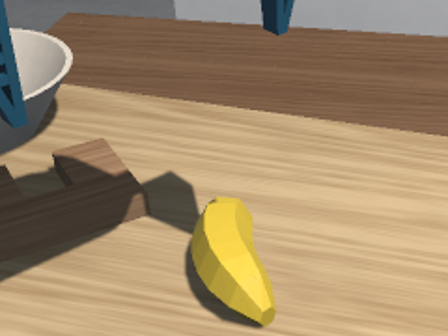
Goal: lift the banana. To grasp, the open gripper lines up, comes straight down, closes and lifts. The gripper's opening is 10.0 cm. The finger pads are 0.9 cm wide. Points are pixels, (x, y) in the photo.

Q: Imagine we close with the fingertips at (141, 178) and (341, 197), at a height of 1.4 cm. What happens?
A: The fingers miss it, and close on air.
